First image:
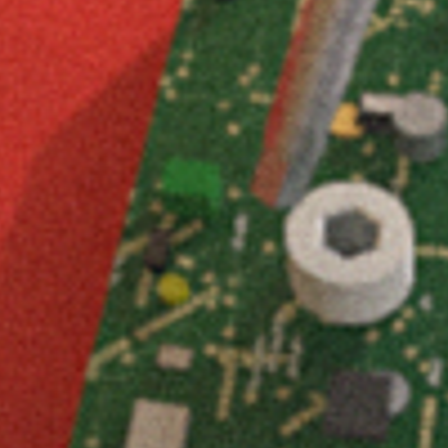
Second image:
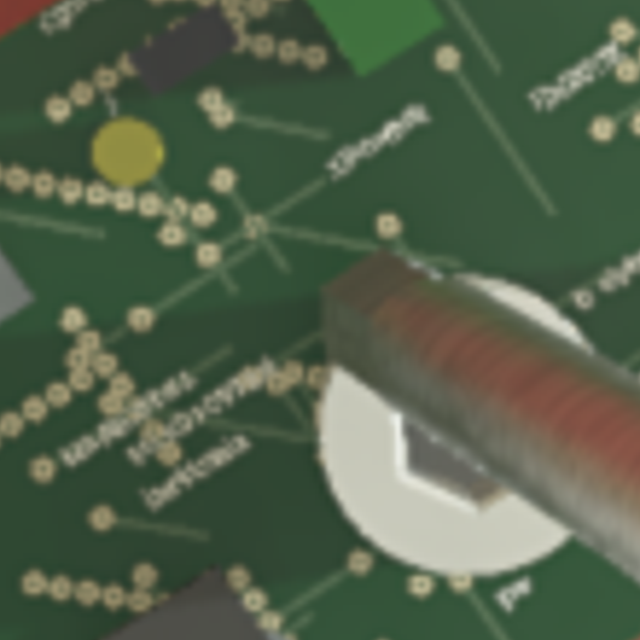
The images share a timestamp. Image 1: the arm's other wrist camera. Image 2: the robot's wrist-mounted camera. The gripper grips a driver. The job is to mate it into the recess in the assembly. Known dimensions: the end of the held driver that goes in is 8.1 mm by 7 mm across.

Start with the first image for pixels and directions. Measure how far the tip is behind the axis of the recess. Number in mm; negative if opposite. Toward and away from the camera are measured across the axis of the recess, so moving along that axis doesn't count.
1.7
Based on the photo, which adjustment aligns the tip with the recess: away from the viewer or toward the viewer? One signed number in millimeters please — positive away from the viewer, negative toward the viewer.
-1.7
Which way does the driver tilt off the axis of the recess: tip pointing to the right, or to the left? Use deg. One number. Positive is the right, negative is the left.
-15
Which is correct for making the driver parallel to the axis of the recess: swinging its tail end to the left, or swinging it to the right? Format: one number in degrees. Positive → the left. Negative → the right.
15
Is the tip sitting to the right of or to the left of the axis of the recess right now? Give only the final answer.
left
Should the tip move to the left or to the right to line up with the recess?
right
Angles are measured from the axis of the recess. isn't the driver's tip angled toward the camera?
yes
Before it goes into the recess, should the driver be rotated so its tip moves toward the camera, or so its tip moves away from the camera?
It should be rotated so its tip moves away from the camera.
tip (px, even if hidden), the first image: x=278, y=189
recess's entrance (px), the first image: x=348, y=232
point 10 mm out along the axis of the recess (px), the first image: x=346, y=191
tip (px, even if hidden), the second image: x=383, y=315
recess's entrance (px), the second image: x=470, y=431
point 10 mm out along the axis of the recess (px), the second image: x=480, y=449
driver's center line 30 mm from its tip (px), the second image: x=561, y=427
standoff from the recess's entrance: 9.0 mm
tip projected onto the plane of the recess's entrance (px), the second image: x=377, y=304
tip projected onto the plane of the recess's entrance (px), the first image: x=281, y=226
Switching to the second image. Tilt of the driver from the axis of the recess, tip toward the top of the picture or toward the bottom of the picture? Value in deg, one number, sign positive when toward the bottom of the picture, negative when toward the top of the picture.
-7
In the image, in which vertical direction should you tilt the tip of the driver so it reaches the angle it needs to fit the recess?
Down
